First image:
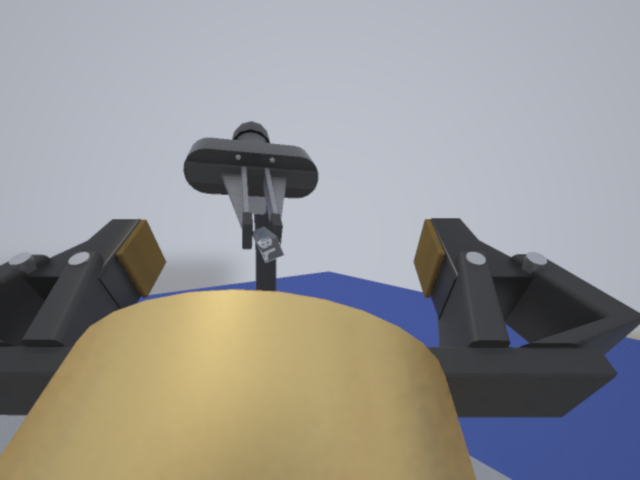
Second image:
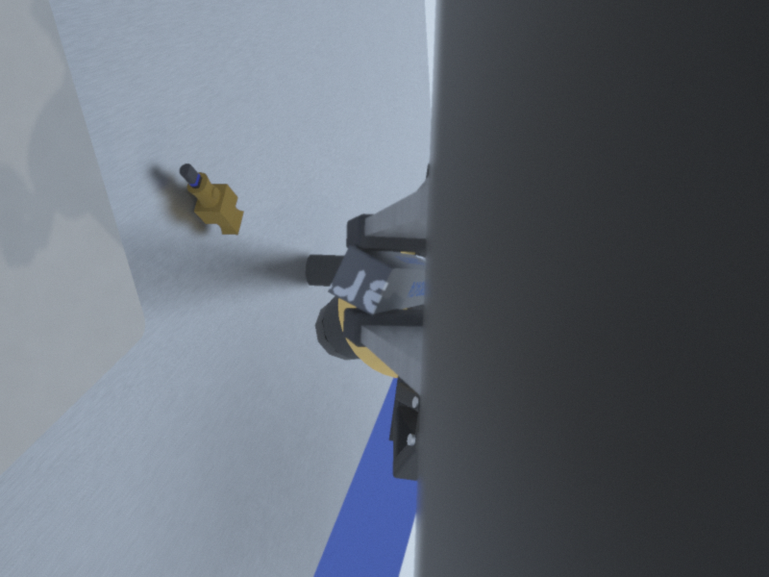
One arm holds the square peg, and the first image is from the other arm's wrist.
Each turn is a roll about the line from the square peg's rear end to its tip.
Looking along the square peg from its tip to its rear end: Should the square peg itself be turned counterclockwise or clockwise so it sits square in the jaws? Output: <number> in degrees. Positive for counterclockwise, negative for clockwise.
-24
